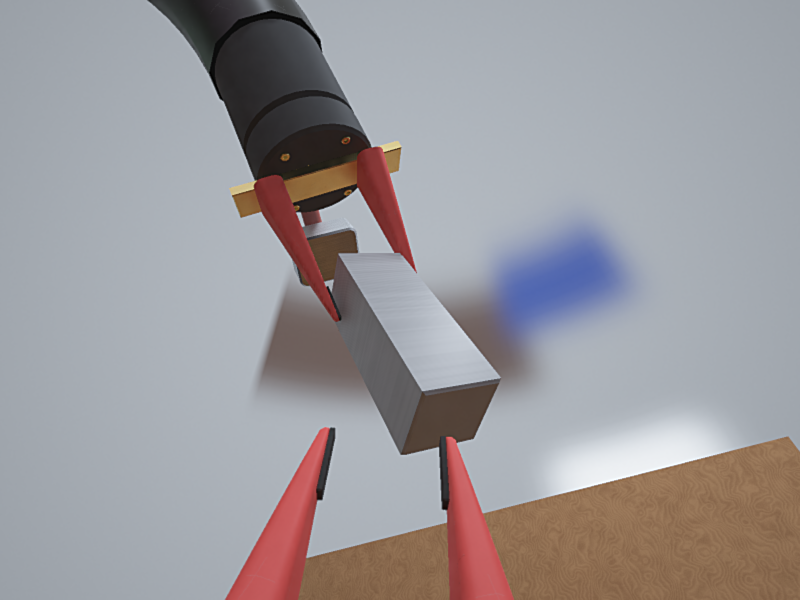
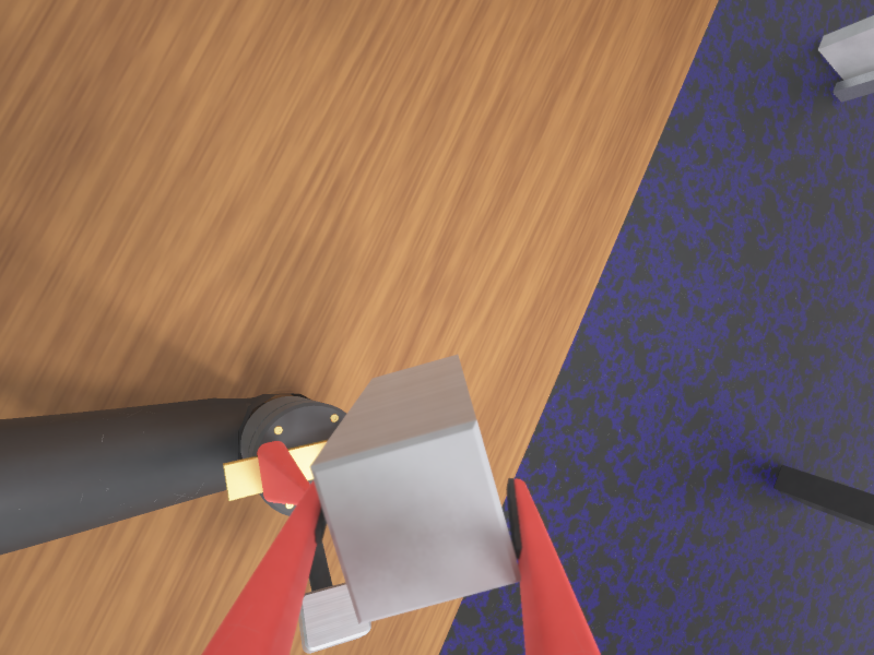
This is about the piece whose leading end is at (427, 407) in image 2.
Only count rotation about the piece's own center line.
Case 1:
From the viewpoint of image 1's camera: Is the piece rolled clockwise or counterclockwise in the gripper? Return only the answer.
clockwise

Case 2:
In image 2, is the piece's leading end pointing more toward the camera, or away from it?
away

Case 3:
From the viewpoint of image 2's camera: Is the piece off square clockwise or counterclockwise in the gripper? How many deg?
counterclockwise, 20°

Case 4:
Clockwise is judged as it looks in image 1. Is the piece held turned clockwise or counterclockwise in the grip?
clockwise
